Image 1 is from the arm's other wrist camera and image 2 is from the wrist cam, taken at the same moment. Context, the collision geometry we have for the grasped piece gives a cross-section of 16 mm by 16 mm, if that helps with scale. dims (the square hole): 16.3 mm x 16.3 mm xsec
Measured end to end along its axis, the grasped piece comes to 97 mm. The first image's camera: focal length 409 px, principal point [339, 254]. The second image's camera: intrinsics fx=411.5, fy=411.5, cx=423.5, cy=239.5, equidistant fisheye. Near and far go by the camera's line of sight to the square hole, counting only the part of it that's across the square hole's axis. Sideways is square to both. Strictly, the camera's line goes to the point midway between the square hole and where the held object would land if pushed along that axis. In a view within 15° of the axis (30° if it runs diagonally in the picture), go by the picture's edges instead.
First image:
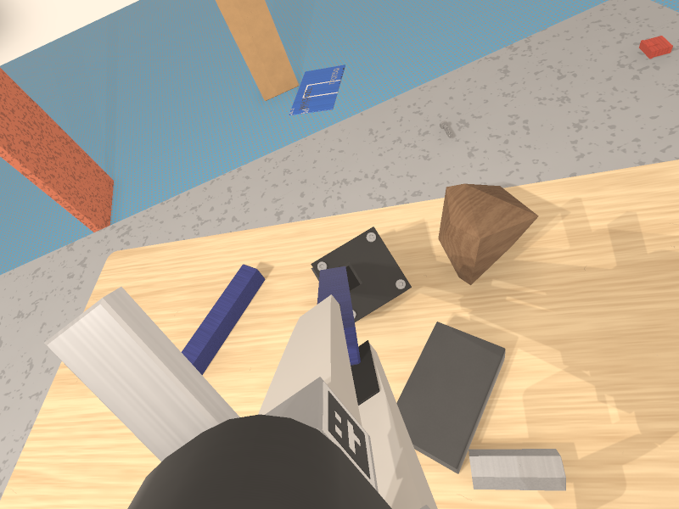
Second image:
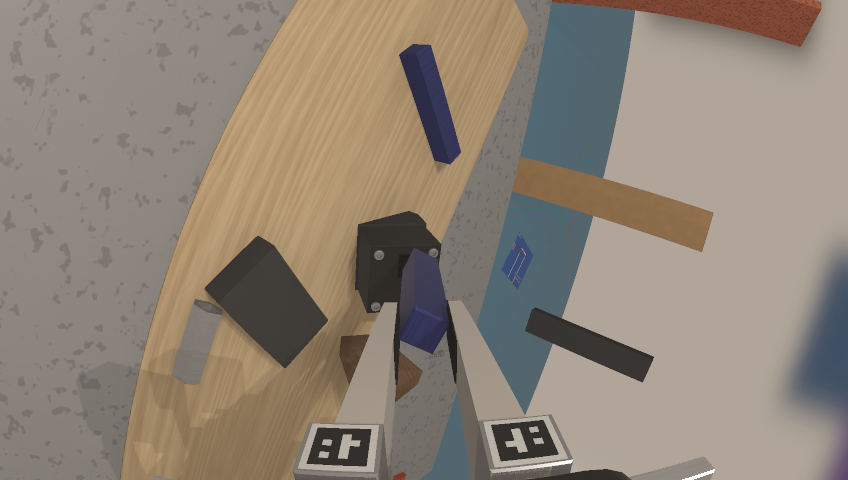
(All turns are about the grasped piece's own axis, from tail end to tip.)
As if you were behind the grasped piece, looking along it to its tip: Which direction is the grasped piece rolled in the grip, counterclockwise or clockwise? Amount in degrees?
Clockwise, 27.8°
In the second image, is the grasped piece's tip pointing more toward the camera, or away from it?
Away
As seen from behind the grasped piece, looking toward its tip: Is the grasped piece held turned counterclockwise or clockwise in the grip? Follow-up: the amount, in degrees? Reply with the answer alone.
Clockwise, 27.8°
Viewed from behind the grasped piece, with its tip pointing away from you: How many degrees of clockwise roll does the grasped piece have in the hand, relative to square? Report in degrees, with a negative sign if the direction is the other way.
27.8
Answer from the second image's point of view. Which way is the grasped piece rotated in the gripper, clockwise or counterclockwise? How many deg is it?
Clockwise, 27.8°
